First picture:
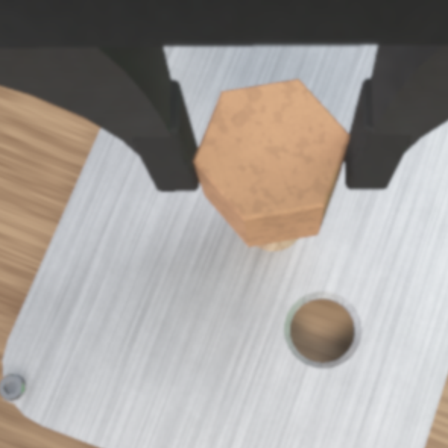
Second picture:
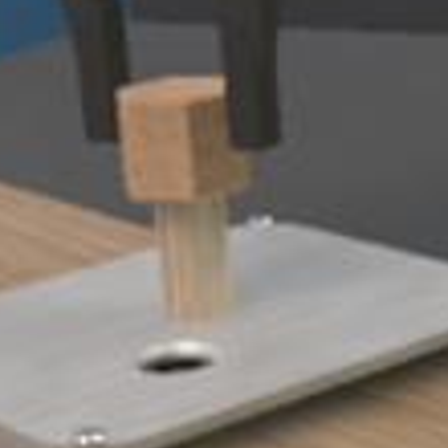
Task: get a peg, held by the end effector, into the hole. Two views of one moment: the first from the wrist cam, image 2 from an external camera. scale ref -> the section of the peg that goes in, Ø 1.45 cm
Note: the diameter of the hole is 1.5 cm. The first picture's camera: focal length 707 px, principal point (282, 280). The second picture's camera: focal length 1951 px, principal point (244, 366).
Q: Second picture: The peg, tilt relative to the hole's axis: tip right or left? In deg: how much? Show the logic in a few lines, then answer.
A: Tip at (199, 311)
30 mm back along its center line: (185, 168)
If it were straight, that would be at (185, 168)
The difference has a component of 0.4 px left
At about 5.01 px/mm, that's 0.4 / 5.01 = 0.1 mm
Its back end leans asin(0.1 / 30) = 0° that way
Final answer: 0 degrees
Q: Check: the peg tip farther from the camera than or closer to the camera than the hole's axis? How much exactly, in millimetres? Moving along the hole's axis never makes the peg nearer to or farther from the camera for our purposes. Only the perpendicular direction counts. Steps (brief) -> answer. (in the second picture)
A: Tip at (199, 311), hole at (175, 357)
Gap along the axis ≈ 0.2 mm
Pushed straight in, it lands at (199, 312)
Its miss has a component of 43.2 px farther from the camera
Scale that way ≈ 1.59 px/mm
Offset = 43.2 / 1.59 = 27.2 mm
Final answer: 27.2 mm farther
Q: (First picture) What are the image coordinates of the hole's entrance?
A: (322, 329)
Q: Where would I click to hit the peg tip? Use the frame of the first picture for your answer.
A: (273, 221)
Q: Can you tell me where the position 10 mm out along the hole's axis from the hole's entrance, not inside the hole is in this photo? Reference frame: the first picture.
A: (326, 323)
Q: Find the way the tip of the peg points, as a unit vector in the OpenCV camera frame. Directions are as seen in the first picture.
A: [-0.01, 0.19, 0.98]
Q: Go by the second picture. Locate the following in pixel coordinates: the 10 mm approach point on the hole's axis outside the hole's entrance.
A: (170, 308)
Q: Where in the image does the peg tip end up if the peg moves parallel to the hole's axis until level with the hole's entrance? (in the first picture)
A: (273, 221)
